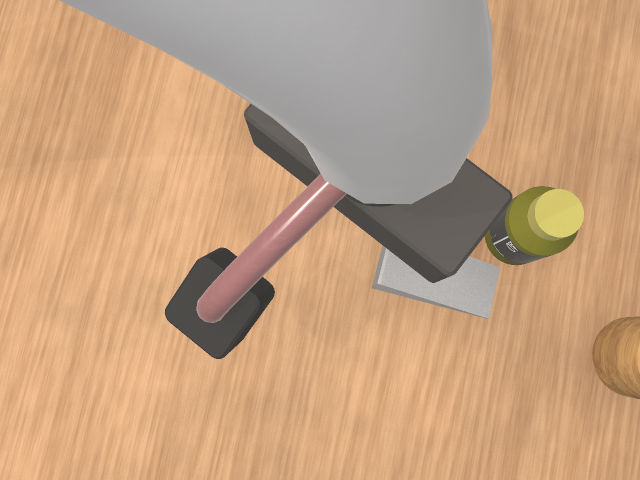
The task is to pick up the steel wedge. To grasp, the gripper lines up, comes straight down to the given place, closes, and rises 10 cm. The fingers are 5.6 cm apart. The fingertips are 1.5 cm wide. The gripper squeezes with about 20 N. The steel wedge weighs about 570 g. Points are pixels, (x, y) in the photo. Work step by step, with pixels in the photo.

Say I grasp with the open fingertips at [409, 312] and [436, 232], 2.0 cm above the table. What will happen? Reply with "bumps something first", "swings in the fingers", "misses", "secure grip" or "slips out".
Way in: clear.
The fingers overlap it by 1.6 cm from their tips.
Width at the pads: 3.7 cm
Once gripped, the pads press on it about 5° from head-on.
Weight: about 570 g
Center of mass: [422, 271], 0.1 cm horizontally from the middle of where it's gripped
The pads can hold that.
Answer: secure grip
